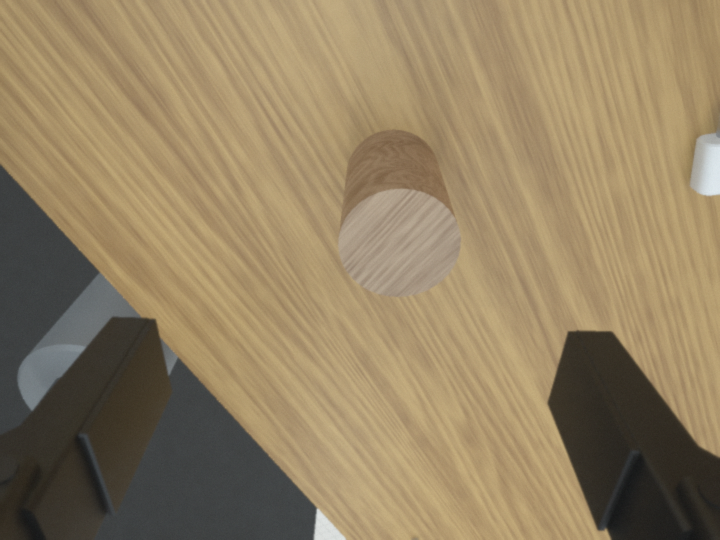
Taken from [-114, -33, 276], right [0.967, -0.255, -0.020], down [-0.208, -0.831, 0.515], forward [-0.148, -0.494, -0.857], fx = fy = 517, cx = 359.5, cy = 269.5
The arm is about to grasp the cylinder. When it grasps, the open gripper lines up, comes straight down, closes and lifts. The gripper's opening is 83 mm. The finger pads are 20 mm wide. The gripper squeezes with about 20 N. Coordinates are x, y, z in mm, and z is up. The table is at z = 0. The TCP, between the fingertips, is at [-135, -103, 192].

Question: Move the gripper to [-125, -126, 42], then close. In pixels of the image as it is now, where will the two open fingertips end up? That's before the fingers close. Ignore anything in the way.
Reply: [311, 182] and [484, 187]

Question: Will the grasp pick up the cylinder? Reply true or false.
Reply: true
